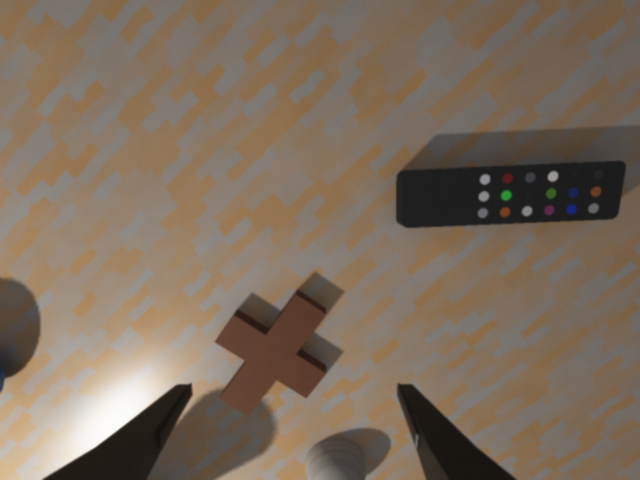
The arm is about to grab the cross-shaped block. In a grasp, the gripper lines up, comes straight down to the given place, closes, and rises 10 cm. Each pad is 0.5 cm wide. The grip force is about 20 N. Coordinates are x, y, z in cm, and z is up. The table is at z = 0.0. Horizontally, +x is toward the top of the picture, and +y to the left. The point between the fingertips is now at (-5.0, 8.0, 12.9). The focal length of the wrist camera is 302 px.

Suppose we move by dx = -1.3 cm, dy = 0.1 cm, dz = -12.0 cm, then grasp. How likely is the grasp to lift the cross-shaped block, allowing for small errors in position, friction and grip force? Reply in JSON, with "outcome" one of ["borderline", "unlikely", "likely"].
{"outcome": "unlikely"}

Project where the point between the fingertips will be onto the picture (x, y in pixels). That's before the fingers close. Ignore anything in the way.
(305, 299)

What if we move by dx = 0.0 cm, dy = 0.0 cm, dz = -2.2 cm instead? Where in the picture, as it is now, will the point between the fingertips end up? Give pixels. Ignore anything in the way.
(298, 358)

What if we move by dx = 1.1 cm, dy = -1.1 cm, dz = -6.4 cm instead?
(321, 300)

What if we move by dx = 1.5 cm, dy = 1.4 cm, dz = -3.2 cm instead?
(272, 317)
